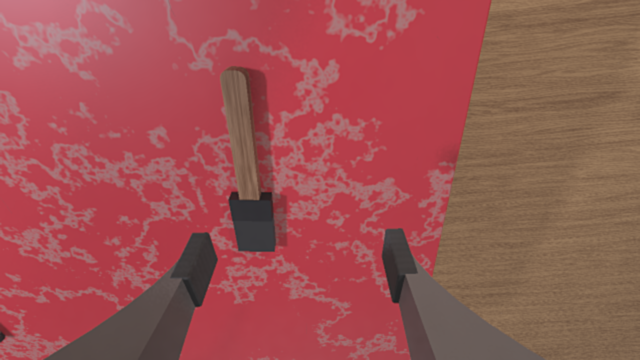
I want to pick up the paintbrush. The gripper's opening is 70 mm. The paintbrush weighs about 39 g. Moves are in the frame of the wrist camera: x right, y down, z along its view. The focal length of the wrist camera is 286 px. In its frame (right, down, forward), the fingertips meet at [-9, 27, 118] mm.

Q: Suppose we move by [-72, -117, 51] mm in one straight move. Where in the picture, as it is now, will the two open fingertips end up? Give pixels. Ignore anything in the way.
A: [125, 29] and [243, 26]

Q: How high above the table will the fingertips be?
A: 27 mm

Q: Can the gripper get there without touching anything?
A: Yes
